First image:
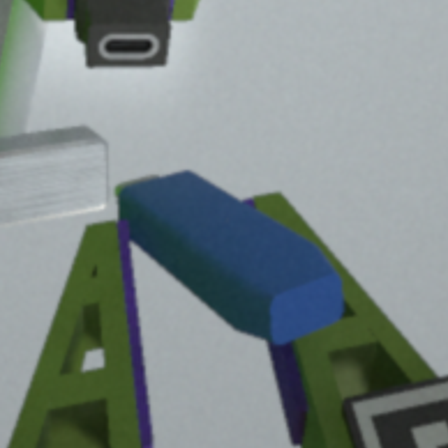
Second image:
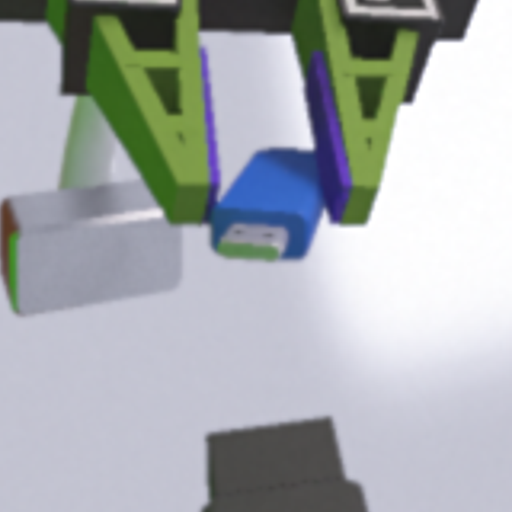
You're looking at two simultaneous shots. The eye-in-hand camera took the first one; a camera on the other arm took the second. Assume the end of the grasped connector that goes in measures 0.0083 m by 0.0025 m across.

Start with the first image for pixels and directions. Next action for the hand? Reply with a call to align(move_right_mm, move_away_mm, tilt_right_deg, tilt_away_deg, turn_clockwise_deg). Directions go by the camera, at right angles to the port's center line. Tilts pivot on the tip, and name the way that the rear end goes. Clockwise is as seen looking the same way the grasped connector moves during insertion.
align(2.7, -11.8, -22, 21, 1)
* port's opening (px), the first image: [128, 46]
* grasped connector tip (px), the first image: [136, 186]
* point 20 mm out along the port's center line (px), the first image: [143, 122]
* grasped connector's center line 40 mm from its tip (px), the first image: [282, 290]
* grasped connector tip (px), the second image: [249, 251]
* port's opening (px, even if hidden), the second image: [269, 450]
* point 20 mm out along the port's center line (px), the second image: [248, 321]
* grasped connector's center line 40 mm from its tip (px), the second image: [293, 171]
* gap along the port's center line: 2.02 cm
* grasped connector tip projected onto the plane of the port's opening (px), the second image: [271, 378]
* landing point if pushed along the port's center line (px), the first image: [123, 102]
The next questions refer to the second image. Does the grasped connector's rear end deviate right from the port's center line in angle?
yes
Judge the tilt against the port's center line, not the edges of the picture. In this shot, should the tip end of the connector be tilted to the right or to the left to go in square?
It should be tilted to the right.
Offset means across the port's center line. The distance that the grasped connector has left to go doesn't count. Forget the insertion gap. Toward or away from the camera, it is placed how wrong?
Too much toward the camera
